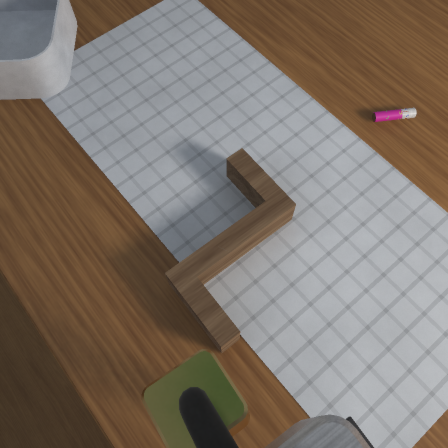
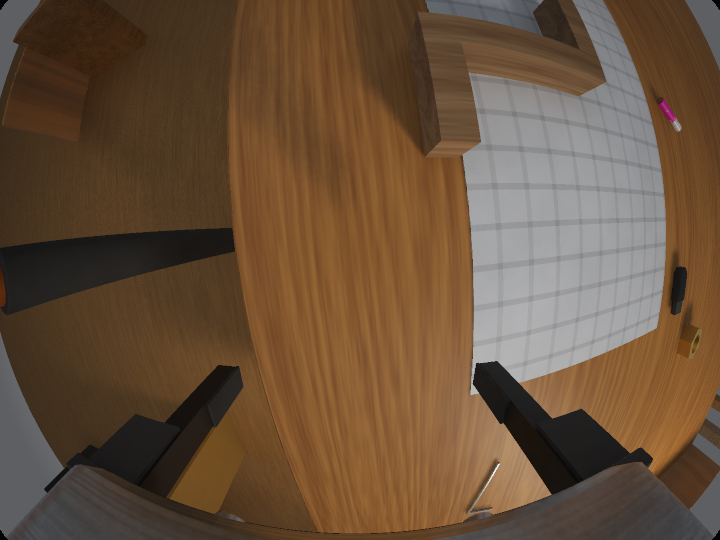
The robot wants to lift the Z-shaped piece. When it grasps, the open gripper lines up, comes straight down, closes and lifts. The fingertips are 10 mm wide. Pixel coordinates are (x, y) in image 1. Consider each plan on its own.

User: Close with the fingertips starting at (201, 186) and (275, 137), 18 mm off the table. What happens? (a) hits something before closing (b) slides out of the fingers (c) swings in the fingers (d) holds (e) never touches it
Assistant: d

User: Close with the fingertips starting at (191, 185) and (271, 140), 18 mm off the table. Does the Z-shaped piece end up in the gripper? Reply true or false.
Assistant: true

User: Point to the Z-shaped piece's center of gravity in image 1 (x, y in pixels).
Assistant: (232, 244)

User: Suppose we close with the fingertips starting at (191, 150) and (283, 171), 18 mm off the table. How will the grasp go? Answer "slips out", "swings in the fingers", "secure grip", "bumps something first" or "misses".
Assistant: slips out

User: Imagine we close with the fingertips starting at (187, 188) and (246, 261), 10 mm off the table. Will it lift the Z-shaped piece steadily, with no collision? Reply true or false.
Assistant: true

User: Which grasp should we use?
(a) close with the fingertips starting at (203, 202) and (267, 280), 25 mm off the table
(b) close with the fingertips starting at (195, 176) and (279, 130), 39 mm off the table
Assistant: (a)

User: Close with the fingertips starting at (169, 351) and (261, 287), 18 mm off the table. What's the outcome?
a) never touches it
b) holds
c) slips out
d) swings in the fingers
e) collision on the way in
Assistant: b

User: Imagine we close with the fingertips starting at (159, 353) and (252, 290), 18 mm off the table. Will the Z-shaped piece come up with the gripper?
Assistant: Yes.
